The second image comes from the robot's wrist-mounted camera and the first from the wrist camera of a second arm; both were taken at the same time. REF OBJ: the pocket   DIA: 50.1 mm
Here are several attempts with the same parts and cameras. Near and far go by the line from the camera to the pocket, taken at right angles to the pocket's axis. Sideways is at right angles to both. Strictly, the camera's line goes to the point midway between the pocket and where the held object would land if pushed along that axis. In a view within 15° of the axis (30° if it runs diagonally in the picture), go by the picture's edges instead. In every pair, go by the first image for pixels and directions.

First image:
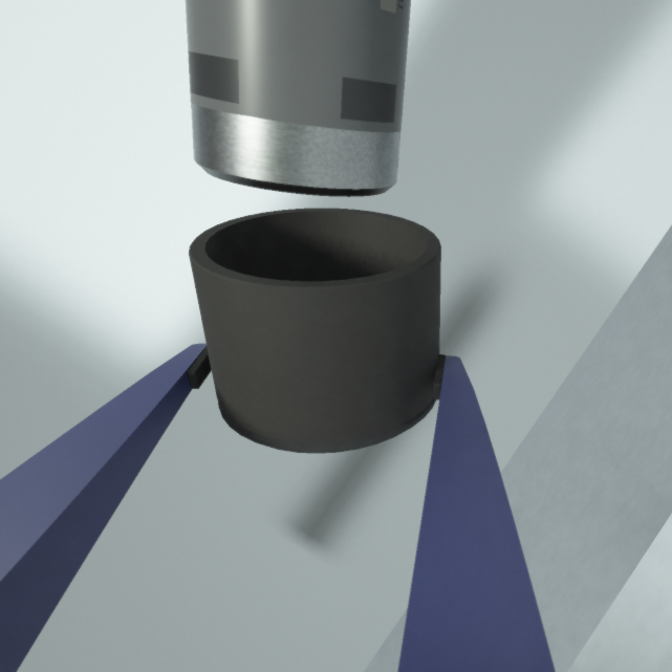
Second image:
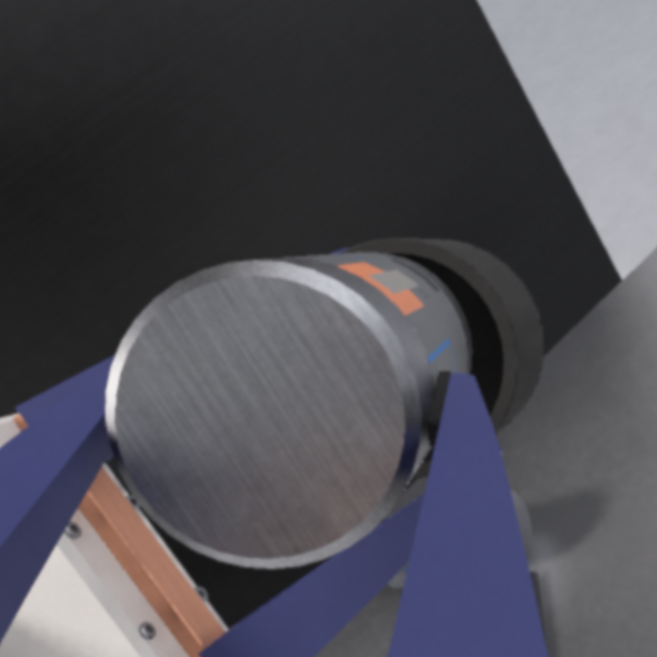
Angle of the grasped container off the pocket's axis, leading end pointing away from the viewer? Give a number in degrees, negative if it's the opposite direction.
-4

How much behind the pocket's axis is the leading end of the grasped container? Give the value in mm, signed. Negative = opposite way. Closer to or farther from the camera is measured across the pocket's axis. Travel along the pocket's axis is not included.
+2

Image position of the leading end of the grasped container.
(300, 178)

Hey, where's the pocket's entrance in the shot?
(320, 241)

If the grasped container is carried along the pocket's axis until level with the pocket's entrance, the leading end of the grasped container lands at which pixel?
(306, 238)

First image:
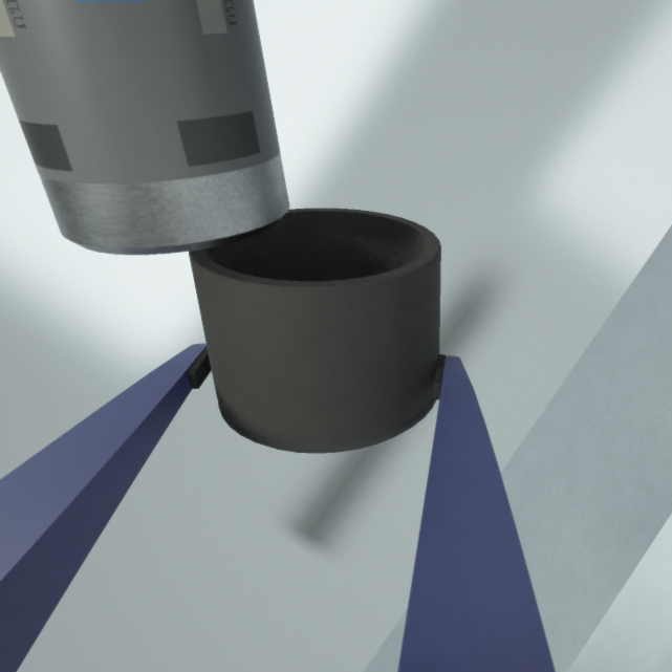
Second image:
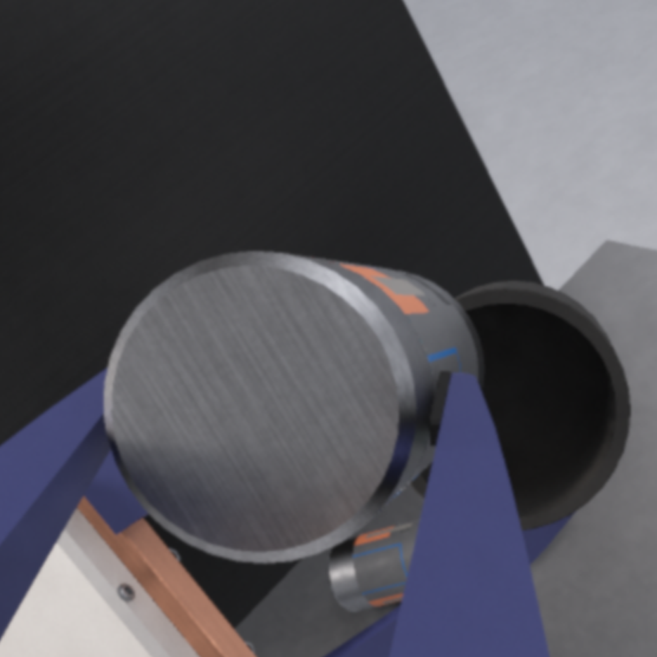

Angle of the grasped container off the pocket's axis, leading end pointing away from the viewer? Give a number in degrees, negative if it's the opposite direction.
-2

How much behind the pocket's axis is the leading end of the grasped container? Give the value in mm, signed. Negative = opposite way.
-5

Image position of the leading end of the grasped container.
(184, 223)

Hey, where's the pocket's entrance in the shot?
(320, 241)

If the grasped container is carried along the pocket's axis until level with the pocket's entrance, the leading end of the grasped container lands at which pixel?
(190, 256)

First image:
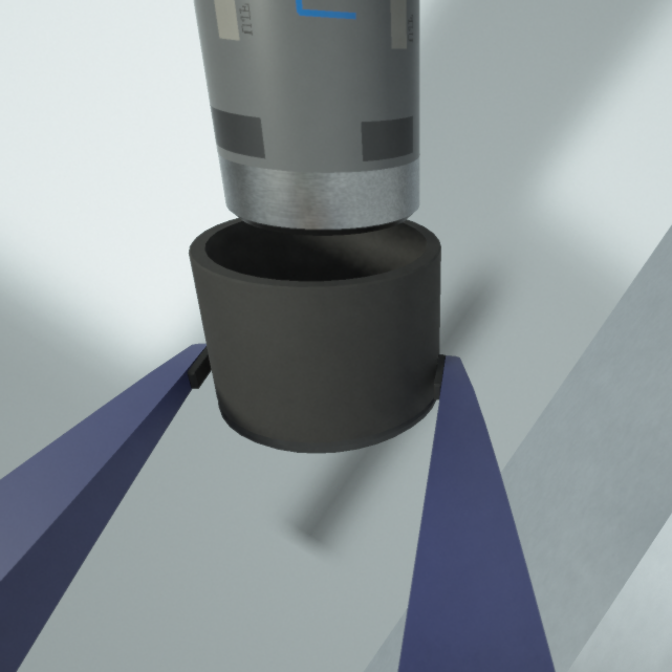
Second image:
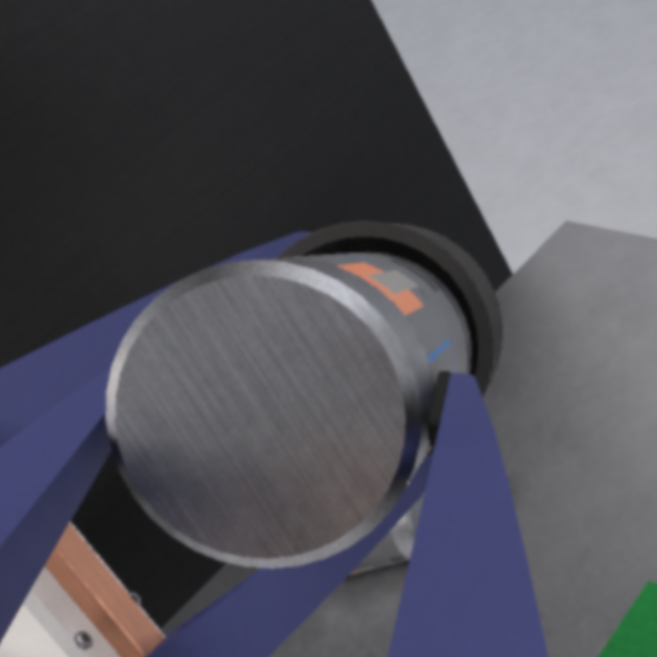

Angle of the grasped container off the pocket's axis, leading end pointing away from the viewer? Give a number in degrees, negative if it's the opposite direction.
0

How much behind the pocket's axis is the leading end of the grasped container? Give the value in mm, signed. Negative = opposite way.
+2

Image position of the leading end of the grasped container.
(326, 209)

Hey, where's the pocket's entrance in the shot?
(320, 241)

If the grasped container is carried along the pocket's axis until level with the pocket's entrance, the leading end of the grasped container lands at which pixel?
(329, 238)
